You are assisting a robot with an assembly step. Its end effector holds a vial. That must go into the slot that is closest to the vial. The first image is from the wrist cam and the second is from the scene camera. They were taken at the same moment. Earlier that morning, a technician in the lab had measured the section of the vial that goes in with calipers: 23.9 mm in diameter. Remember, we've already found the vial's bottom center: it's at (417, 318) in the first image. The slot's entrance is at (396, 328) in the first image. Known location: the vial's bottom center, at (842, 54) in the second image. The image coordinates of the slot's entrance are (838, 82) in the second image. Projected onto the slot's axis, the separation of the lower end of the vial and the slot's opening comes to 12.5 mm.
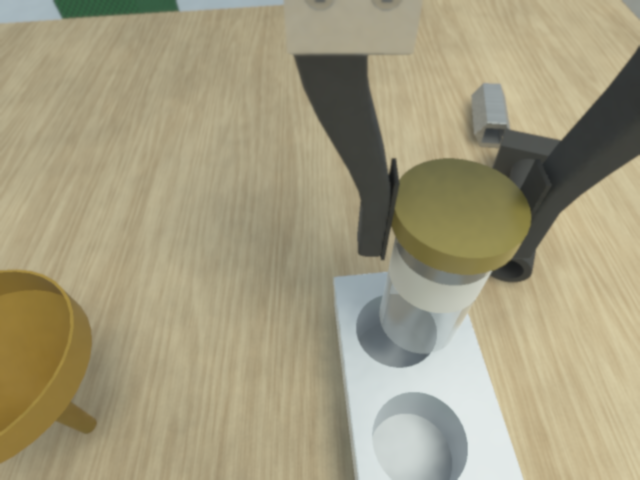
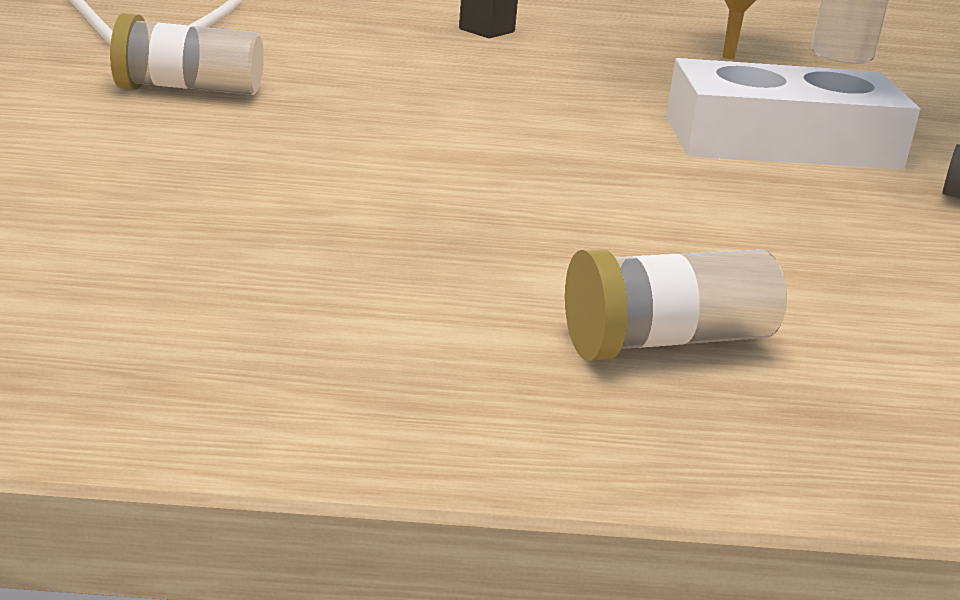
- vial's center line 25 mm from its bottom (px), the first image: (434, 274)
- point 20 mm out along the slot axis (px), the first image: (402, 299)
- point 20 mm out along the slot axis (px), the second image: (850, 31)
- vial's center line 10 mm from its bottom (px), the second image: (848, 28)
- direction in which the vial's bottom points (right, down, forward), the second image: [-0.08, 0.86, 0.50]
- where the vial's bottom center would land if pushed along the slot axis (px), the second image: (835, 85)
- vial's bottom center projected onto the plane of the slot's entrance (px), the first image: (412, 335)

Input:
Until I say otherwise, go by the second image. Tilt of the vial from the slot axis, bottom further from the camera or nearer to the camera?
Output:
further

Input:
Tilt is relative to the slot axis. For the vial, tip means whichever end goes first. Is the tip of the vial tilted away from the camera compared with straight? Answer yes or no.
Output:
yes

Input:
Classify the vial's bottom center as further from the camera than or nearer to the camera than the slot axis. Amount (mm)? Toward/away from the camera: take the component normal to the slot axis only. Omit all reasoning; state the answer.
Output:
6 mm nearer

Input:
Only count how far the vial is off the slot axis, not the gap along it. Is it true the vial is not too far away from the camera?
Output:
Yes

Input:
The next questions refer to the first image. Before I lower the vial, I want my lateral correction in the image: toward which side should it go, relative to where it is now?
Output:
The left.

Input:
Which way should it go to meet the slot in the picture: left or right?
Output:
Left
